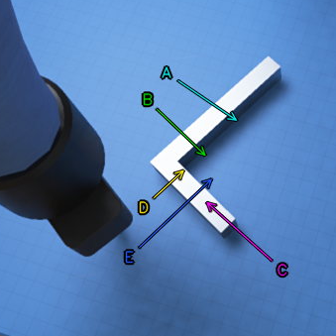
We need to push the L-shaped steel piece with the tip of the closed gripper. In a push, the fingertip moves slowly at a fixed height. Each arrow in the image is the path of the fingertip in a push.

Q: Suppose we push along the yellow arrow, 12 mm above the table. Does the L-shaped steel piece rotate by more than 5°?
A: No
